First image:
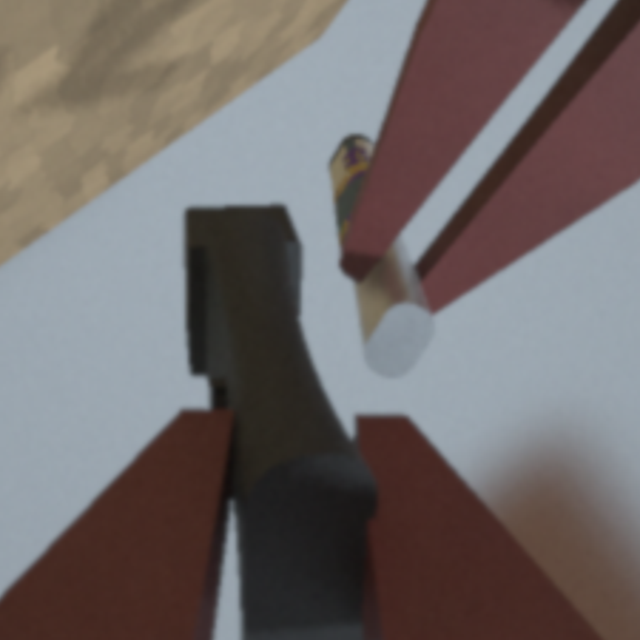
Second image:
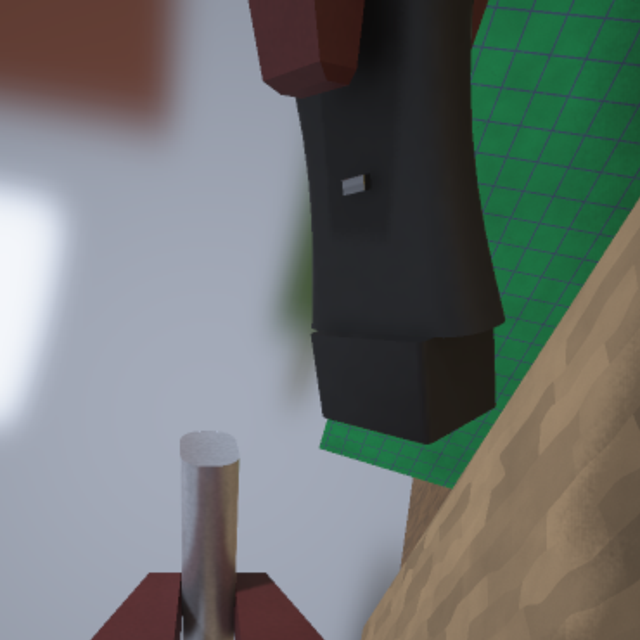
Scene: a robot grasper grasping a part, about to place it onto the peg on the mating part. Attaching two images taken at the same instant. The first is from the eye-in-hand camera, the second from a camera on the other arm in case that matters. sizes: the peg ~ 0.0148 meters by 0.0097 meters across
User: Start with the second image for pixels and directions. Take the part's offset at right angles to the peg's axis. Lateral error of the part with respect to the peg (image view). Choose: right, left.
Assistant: Right
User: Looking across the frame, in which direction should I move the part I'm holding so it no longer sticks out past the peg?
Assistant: To the left.
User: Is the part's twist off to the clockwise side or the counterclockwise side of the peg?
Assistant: counterclockwise
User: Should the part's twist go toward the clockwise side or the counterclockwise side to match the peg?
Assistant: clockwise
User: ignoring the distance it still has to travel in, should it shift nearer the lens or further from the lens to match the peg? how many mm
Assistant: nearer the lens, 9 mm
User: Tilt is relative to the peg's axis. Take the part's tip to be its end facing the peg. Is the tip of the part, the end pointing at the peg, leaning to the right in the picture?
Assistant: Yes
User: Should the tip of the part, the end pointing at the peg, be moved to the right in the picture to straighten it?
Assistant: No
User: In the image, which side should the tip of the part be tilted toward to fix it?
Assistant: Left
